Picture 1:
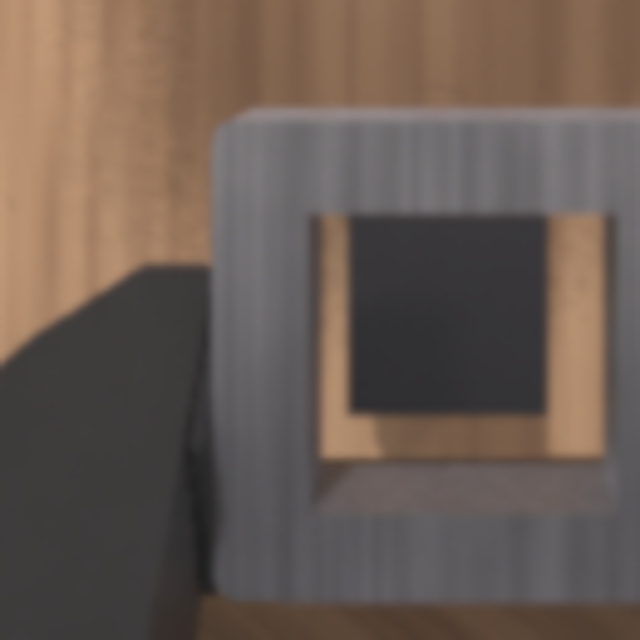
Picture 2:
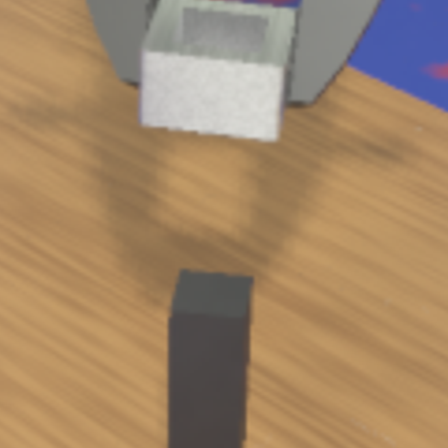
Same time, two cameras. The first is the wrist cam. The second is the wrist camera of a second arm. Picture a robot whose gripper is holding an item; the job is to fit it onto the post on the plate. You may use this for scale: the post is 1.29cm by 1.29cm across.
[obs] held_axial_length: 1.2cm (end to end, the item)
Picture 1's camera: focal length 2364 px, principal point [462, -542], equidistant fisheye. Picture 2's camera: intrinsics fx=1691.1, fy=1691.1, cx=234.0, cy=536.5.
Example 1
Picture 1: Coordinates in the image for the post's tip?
[448, 317]
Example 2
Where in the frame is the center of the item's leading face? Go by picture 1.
[462, 328]
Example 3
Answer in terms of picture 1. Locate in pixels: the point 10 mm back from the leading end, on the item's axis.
[462, 359]
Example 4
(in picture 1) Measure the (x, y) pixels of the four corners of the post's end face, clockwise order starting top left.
[347, 217], [549, 217], [550, 415], [346, 415]
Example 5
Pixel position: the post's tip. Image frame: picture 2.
[211, 293]
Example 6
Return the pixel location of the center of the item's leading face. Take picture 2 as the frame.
[216, 103]
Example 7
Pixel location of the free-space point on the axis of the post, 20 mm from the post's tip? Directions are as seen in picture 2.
[214, 190]
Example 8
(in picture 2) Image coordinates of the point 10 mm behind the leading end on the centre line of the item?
[220, 42]
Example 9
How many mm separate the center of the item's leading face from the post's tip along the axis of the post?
37 mm
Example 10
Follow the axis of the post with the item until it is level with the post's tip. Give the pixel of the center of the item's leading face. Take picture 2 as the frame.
[210, 302]
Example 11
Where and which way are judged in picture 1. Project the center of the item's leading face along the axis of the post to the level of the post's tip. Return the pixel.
[445, 274]
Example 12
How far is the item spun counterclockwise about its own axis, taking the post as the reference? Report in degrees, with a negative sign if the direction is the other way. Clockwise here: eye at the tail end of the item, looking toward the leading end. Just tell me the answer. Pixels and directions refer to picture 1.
0
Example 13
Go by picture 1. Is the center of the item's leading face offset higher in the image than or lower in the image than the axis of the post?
Higher
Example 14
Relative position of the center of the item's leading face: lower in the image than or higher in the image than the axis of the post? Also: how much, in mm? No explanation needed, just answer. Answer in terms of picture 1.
Higher, 3 mm
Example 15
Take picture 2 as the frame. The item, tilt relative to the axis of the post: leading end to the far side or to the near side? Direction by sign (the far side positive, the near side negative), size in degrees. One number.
-2
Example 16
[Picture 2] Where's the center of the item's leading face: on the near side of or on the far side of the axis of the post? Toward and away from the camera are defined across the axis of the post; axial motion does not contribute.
Near side
